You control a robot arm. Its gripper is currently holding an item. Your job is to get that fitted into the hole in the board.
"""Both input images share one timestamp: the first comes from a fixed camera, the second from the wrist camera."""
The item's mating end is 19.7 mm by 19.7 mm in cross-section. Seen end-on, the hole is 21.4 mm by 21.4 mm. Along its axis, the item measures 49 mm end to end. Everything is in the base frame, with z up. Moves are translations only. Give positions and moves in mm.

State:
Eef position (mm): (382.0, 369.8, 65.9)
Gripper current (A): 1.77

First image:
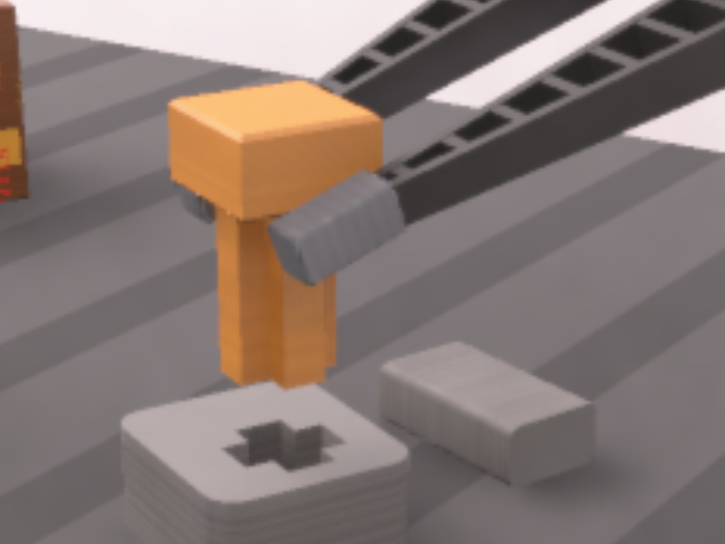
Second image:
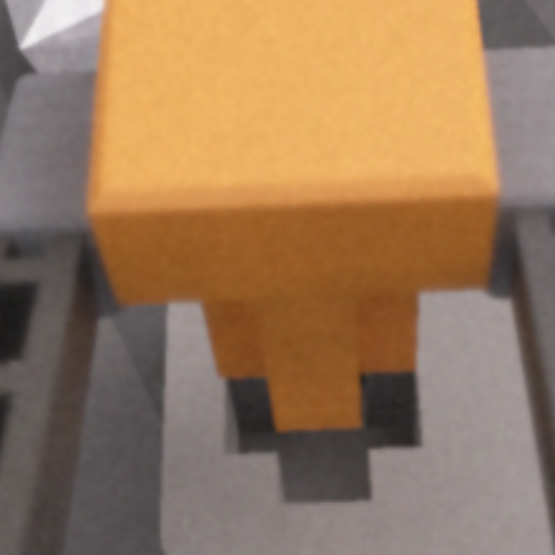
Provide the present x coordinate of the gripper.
382.0 mm
